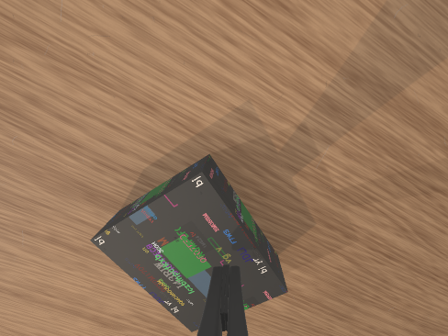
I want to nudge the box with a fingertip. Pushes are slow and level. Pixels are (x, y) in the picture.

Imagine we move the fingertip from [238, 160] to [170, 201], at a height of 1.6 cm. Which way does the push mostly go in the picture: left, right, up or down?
left

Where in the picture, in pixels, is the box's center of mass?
[200, 249]

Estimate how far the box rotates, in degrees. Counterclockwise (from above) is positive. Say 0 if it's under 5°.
31
